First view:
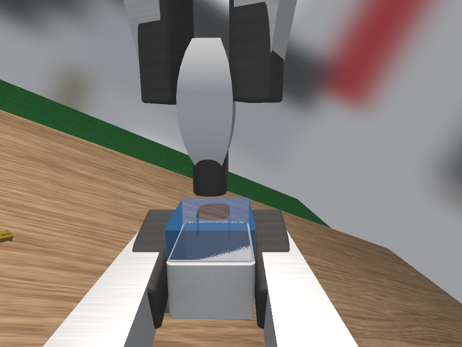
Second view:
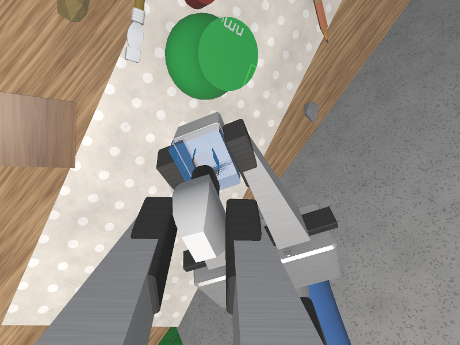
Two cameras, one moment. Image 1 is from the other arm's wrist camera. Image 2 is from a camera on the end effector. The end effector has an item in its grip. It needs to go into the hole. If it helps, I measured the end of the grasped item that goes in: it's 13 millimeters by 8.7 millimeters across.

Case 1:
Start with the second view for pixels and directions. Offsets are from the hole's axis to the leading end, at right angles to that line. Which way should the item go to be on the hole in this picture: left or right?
left

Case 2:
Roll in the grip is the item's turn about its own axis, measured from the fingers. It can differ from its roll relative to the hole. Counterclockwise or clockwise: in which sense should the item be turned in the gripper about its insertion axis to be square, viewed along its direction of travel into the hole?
Clockwise

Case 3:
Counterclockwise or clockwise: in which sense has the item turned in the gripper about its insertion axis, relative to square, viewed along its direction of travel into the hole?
Counterclockwise

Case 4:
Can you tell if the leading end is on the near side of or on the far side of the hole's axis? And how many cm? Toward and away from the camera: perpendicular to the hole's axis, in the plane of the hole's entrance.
0.17 cm to the far side

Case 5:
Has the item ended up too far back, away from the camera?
Yes

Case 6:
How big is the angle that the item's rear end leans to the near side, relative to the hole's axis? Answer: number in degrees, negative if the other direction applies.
0

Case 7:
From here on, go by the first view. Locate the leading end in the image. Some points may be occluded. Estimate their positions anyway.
(211, 189)

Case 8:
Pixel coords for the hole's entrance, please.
(213, 211)

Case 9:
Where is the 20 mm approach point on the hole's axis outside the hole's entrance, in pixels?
(212, 139)

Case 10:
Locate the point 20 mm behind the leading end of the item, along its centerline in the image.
(210, 112)

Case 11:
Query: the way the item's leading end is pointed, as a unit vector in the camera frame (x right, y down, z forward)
[0.00, 0.98, 0.22]

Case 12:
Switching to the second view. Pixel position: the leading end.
(206, 178)

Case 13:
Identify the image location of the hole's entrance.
(205, 166)

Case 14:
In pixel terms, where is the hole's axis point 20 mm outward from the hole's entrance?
(202, 194)

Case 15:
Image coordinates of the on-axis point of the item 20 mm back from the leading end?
(203, 210)

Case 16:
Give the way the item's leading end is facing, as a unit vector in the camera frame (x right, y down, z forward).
[-0.03, -0.50, 0.87]

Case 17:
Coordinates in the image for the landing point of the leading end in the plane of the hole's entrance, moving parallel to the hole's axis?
(206, 170)

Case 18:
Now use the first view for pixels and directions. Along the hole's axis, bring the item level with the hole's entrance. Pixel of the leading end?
(211, 213)
